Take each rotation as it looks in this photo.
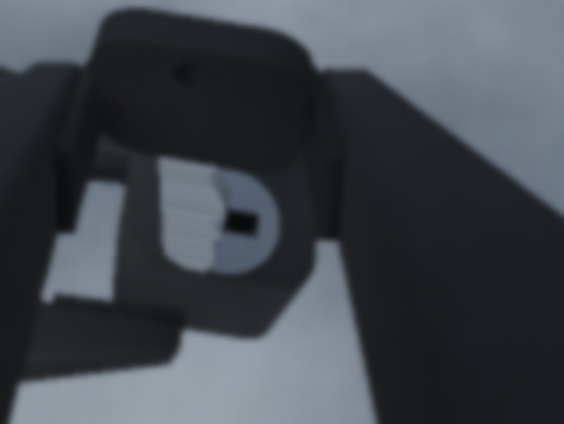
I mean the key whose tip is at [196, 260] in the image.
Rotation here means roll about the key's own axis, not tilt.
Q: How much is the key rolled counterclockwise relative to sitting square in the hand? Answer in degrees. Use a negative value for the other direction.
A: -10
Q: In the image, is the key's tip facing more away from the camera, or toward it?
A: Away
